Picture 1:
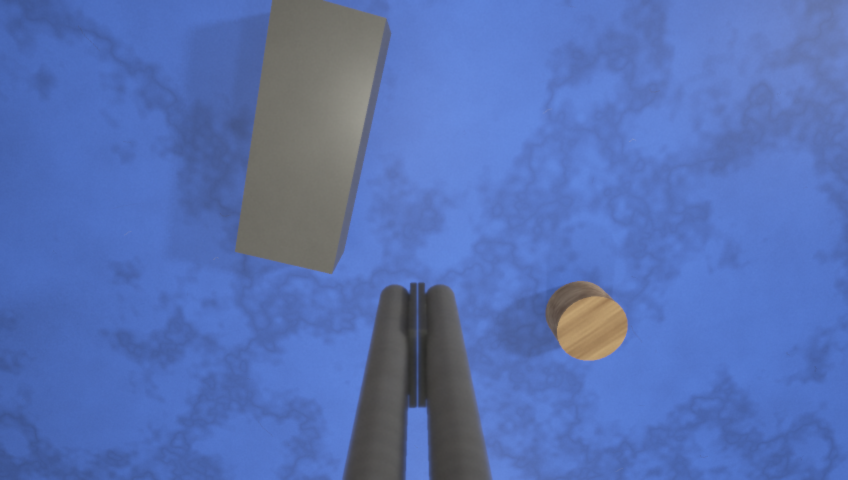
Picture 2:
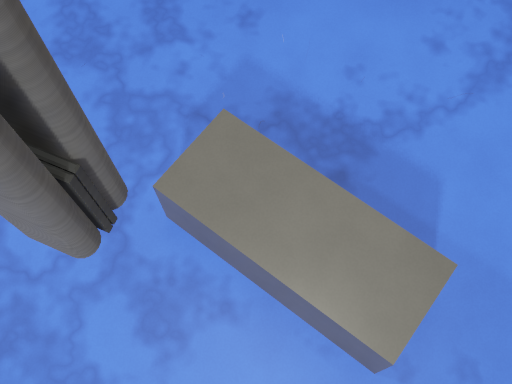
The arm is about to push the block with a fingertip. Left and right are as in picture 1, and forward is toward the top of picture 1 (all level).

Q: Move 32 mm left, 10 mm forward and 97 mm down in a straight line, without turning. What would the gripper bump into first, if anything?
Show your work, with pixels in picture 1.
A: Path of the gripper's tip: [417, 314] to [347, 202]
Height above the table: 122 mm to 25 mm
After 94 mm, a finger hits the block at [349, 192].
Answer: The block
